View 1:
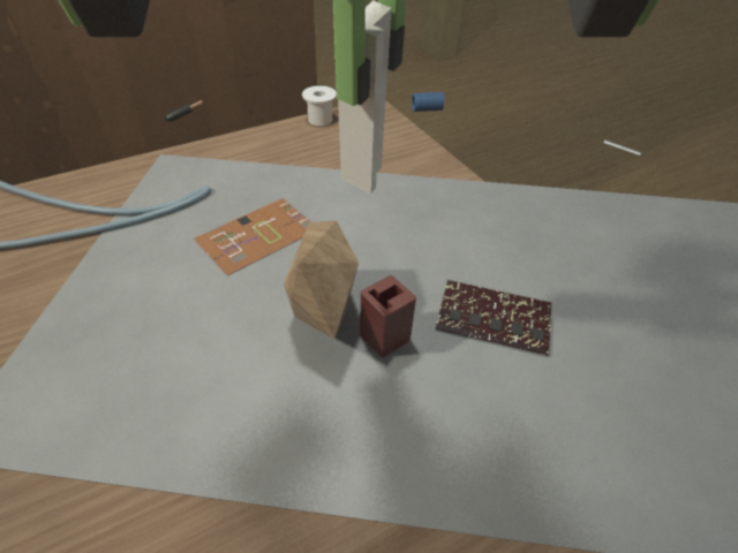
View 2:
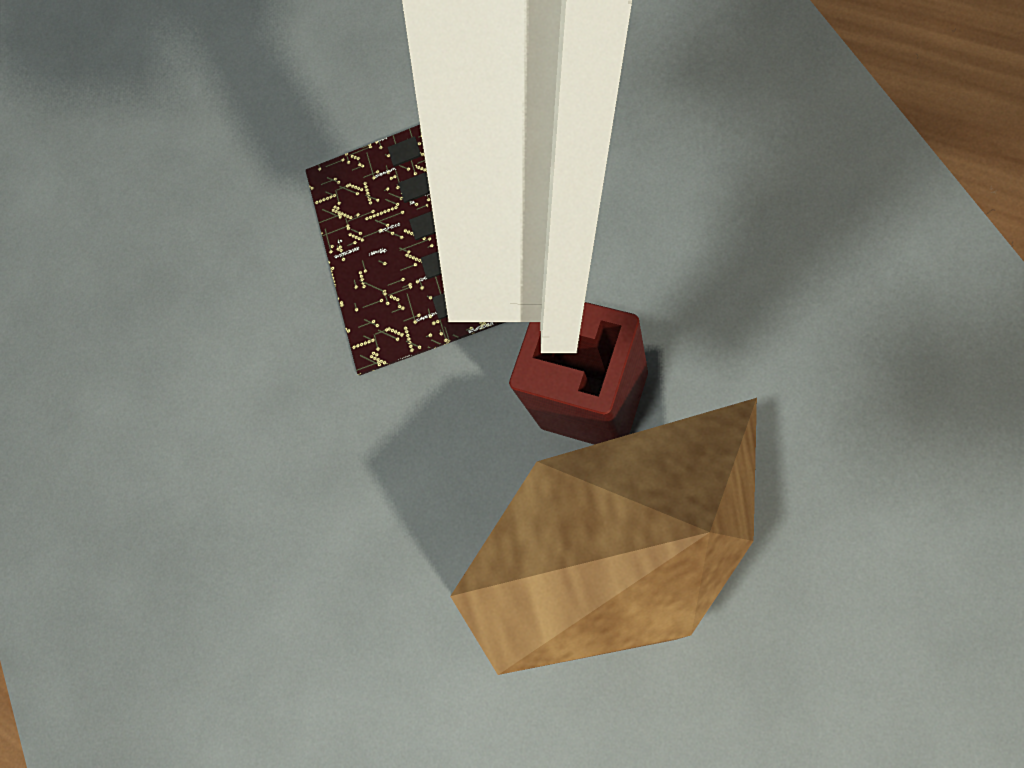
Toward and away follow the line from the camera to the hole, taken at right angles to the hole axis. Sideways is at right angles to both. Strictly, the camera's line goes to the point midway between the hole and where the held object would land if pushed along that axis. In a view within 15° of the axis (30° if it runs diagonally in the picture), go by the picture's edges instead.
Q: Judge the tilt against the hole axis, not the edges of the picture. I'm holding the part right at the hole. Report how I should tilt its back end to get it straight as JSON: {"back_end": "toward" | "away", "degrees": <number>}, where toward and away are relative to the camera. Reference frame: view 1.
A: {"back_end": "away", "degrees": 13}

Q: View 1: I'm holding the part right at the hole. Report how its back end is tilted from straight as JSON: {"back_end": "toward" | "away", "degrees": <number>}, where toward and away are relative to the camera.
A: {"back_end": "toward", "degrees": 13}

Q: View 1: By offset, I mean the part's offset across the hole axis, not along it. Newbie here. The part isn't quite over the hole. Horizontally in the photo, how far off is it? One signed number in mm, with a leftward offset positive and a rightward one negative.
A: +16.4 mm

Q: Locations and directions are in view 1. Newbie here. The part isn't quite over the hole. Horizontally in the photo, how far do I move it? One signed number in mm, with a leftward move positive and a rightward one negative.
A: -16.4 mm

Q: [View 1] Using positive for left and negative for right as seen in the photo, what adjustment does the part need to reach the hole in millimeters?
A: -16.4 mm

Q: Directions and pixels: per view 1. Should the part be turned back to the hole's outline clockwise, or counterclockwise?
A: clockwise

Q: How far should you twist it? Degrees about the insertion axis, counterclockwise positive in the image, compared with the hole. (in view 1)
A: -20

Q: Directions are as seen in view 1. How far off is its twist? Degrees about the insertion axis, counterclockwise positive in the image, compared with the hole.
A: +20

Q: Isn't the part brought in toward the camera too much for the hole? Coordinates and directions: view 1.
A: No

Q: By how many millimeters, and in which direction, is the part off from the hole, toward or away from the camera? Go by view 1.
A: 8.2 mm away from the camera
